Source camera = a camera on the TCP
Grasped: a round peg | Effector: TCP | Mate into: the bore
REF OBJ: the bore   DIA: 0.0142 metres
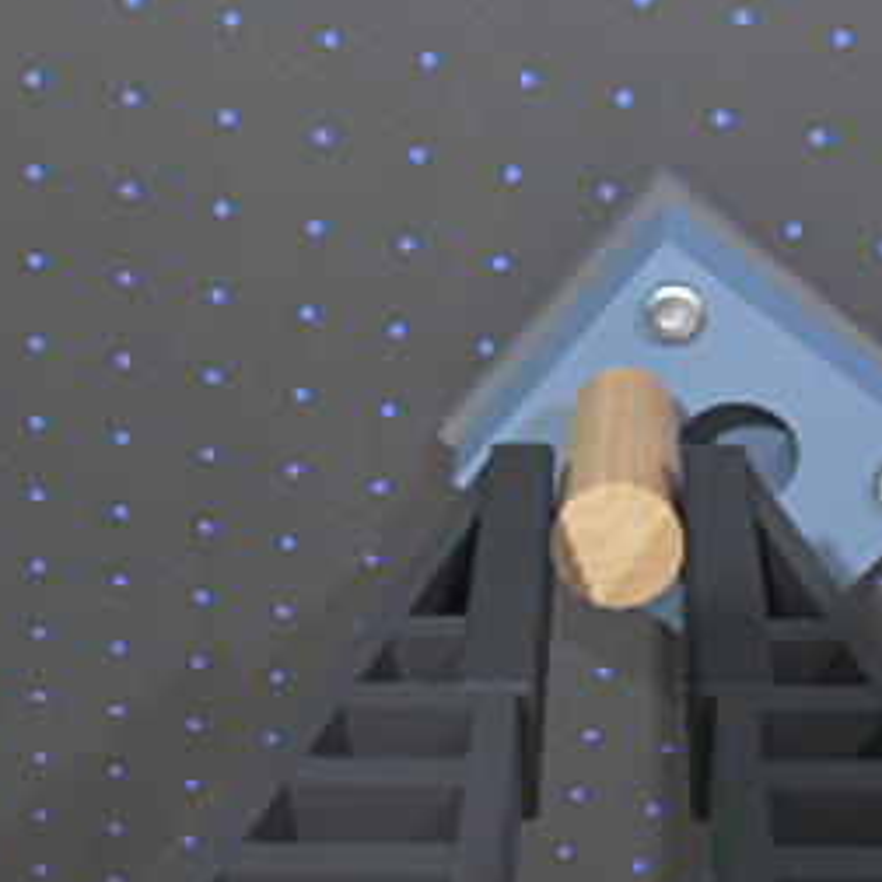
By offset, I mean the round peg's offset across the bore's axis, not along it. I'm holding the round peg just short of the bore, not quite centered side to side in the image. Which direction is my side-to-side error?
Leftward.

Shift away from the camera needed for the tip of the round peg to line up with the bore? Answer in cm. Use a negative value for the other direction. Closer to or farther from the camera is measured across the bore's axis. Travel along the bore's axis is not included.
1.1

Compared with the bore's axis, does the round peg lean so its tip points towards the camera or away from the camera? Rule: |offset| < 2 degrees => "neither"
away

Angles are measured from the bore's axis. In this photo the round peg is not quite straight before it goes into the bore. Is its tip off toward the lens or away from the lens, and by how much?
Away from the lens, 13°

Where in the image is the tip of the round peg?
[622, 418]

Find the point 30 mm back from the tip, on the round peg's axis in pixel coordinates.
[618, 518]

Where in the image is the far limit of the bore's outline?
[736, 514]

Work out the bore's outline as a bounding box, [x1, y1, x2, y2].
[671, 405, 797, 514]

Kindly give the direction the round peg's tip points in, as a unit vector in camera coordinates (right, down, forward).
[0.01, -0.36, 0.93]

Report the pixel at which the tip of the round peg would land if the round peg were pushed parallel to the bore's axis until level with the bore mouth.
[622, 378]
